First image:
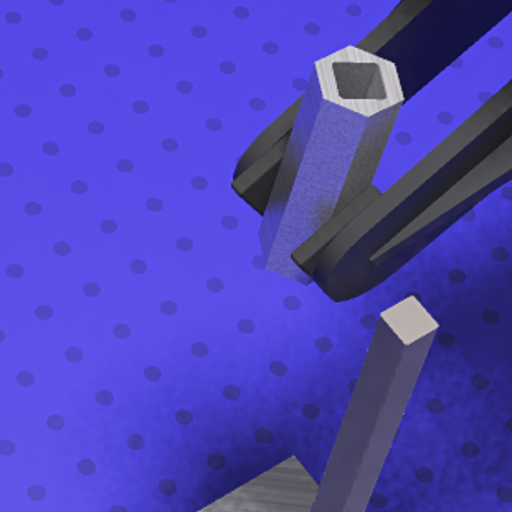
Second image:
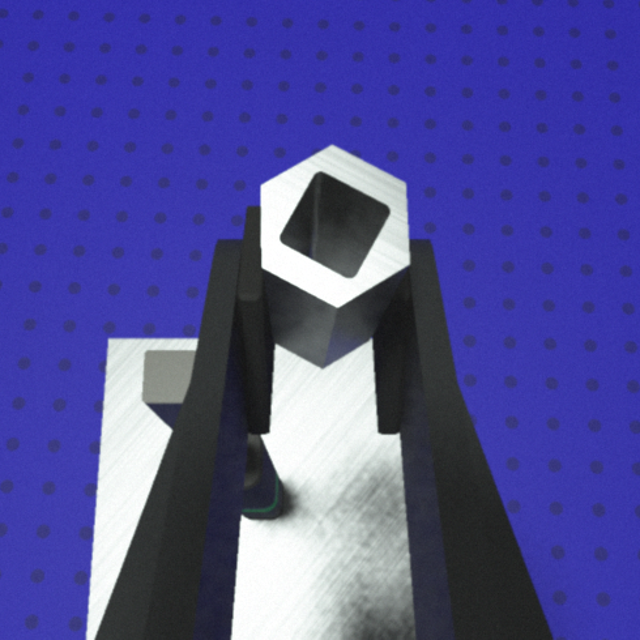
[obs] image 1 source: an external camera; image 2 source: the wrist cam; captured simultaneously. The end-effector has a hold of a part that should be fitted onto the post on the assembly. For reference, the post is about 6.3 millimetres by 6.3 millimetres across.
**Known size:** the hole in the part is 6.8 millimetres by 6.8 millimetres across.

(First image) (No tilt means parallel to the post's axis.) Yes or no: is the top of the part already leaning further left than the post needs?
no

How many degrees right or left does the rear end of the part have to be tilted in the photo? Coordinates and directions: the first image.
2° left.

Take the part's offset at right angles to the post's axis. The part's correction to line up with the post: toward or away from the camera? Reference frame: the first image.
Toward

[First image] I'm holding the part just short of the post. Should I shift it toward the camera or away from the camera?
I should shift it toward the camera.

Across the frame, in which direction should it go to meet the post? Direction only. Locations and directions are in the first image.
right

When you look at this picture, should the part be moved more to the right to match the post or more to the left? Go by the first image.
right

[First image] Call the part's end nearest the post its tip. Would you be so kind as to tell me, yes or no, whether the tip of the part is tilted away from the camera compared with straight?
No

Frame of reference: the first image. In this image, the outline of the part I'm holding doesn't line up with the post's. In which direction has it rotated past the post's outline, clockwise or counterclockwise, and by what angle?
Clockwise, 28°.
